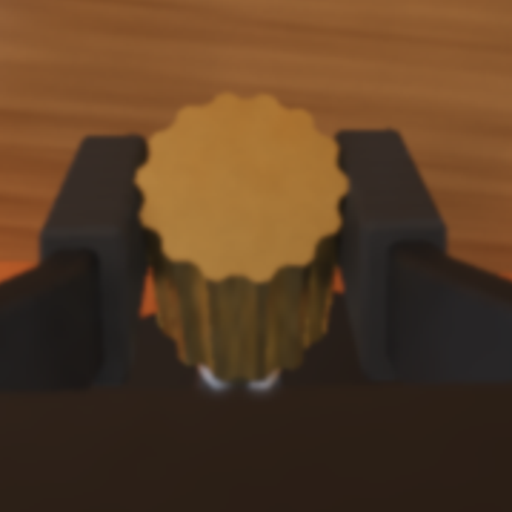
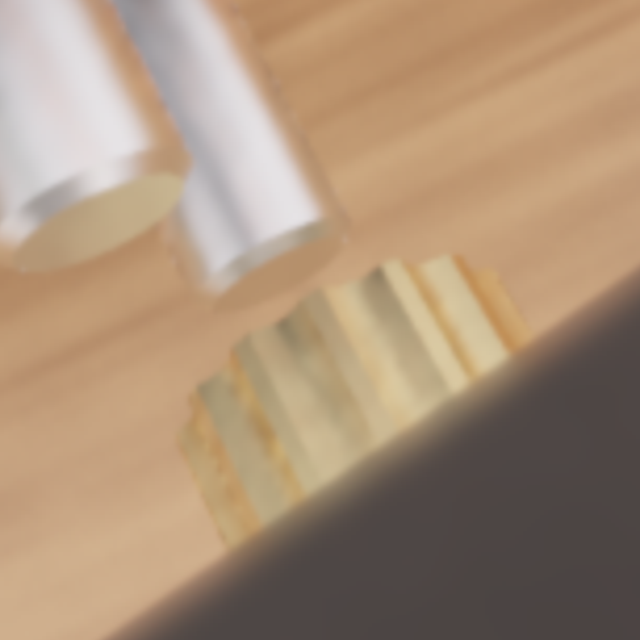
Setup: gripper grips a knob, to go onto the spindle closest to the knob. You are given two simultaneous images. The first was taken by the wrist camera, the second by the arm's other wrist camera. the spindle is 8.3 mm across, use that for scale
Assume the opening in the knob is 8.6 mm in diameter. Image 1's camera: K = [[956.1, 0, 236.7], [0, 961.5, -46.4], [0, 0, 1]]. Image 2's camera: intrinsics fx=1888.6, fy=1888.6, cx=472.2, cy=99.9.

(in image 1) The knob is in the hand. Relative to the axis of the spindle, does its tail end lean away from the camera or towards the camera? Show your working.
Leading end at [243, 293]
20 mm back along its center line: [241, 189]
If it were straight, that would be at [256, 143]
The difference has a component of 42.4 px towards the camera
At about 8.74 px/mm, that's 42.4 / 8.74 = 4.9 mm
Its tail end leans asin(4.9 / 20) = 14° that way, so its leading end points away from the camera
Final answer: Towards

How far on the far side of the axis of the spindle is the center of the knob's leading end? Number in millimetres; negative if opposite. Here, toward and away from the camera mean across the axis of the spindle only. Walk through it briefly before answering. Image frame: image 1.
Image 1: leading end at [243, 293], spindle at [240, 351]
Image 2: leading end at [344, 369], spindle at [280, 275]
Let g be the gap along the axis, d the offset away from image 1's camera, and s the offset to the right in image 1
s ≈ -0.2 mm
In image 1 it looks 5.3 mm out along the axis: 0.56 g + 0.83 d = 5.3
In image 2 it looks 5.4 mm out along the axis: 0.97 g + 0.25 d + 0.04 s = 5.4
Solving: g = 4.8 mm, d = 3.2 mm
Final answer: 3.2

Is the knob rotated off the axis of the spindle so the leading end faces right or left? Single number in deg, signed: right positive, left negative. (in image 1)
2
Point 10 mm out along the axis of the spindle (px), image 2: [379, 465]
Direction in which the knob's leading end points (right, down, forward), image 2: [-0.46, -0.73, 0.50]
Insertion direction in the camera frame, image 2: [-0.48, -0.83, 0.28]
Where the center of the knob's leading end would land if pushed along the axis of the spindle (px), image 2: [299, 282]
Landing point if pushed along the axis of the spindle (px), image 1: [240, 324]
